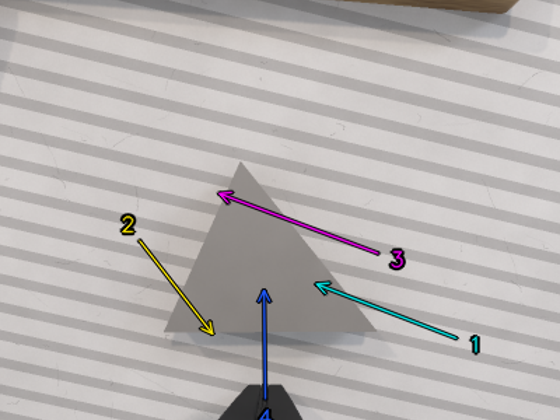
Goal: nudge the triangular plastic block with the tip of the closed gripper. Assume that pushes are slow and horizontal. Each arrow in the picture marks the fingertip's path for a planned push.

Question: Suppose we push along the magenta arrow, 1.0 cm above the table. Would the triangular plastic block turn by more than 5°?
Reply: Yes.

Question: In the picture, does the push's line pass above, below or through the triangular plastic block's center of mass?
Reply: Above it

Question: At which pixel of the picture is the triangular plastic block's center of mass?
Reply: (262, 273)

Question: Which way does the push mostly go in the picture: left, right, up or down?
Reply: left

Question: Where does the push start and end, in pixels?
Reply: From (378, 253) to (219, 193)
